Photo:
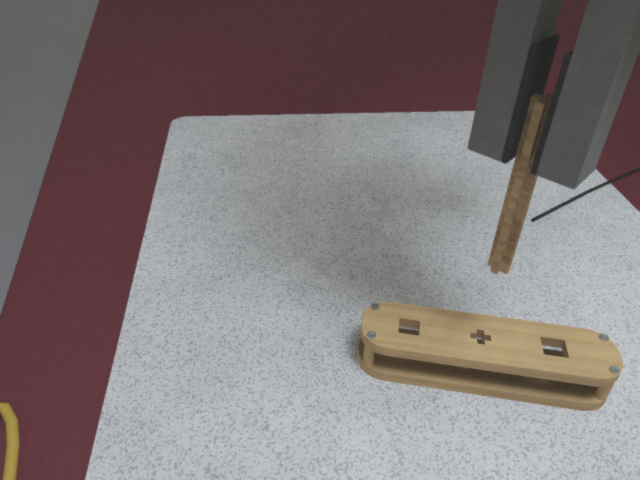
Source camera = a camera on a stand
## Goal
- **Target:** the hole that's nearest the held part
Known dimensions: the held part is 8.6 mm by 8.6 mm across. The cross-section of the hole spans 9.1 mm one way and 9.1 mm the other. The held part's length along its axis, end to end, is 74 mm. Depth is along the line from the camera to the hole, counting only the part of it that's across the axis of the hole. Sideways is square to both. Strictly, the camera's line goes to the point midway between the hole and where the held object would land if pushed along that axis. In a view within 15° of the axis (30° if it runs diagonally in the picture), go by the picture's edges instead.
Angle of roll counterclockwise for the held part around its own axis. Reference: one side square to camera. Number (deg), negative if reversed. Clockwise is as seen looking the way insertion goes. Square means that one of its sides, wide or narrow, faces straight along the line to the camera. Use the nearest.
-19

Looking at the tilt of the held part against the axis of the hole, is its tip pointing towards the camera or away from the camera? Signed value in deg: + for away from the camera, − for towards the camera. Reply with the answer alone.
2

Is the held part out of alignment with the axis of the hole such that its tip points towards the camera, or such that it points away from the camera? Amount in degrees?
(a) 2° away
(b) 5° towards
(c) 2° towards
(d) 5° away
a

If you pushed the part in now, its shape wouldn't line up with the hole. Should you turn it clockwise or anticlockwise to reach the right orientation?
Turn it anticlockwise.

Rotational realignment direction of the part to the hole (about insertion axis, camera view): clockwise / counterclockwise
counterclockwise
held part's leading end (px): [498, 267]
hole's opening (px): [480, 336]
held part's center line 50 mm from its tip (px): [527, 162]
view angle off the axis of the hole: 46°
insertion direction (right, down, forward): [-0.03, 0.80, 0.60]
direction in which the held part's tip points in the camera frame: [-0.01, 0.78, 0.63]
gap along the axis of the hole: 40.2 mm
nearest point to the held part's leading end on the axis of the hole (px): [500, 268]
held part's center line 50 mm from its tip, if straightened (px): [529, 160]
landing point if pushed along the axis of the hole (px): [478, 335]
